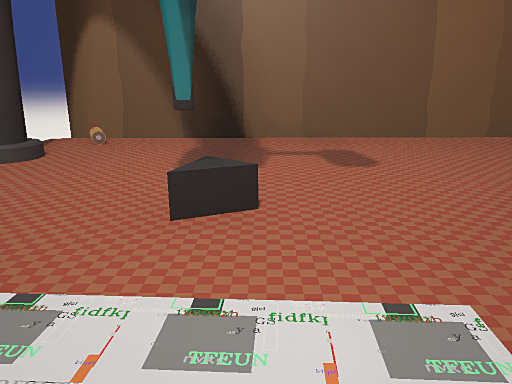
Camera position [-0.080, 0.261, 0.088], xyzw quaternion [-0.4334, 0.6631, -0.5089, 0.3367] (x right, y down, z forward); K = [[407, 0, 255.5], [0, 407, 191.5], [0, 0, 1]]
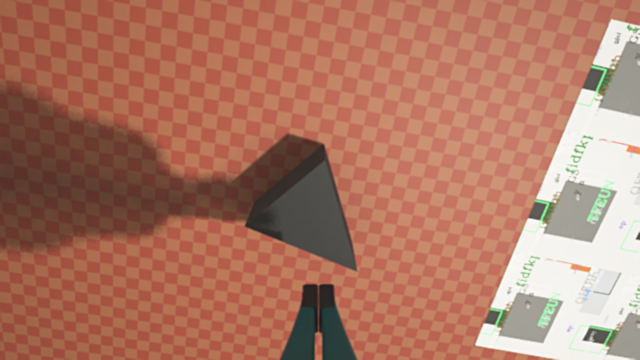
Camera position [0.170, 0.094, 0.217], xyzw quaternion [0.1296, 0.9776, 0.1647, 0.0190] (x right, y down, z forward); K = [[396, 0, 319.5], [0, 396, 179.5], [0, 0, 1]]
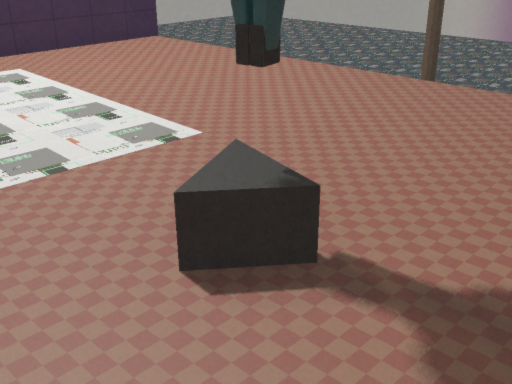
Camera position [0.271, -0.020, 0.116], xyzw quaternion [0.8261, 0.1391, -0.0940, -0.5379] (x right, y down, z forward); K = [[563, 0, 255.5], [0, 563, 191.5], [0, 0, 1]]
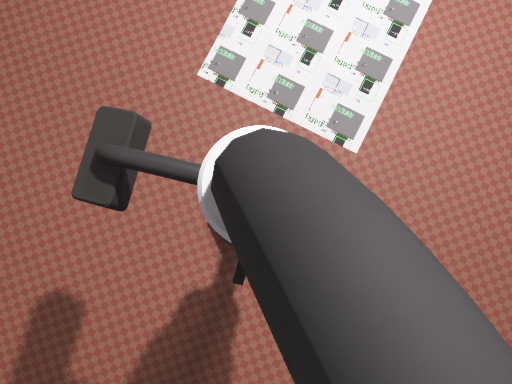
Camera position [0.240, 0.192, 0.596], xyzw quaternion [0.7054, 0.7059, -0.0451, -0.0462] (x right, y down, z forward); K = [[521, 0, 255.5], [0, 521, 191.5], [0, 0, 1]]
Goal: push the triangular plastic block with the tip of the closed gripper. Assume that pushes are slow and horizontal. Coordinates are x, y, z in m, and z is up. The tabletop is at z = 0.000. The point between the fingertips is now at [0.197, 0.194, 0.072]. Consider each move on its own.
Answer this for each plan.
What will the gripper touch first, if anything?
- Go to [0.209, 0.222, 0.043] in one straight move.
Nothing
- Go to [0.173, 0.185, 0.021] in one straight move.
The triangular plastic block
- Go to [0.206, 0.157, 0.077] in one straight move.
Nothing
